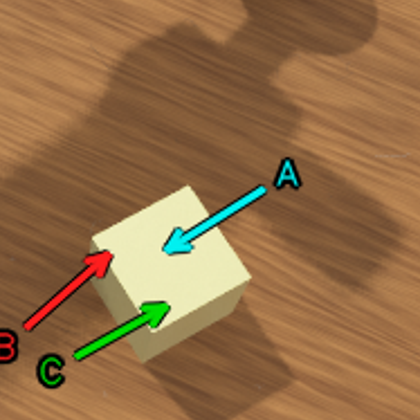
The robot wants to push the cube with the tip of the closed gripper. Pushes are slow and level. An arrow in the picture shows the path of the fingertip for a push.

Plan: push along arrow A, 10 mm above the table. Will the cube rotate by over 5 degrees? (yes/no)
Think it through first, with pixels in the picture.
The push goes from [262, 190] to [168, 249].
In the picture, it goes mostly left.
The center of mass is at [164, 276]. Projected to the push's height, it's at [161, 286].
The push's line passes above the center of mass.
Pushing left, above the center of mass, turns it counterclockwise.
Answer: yes
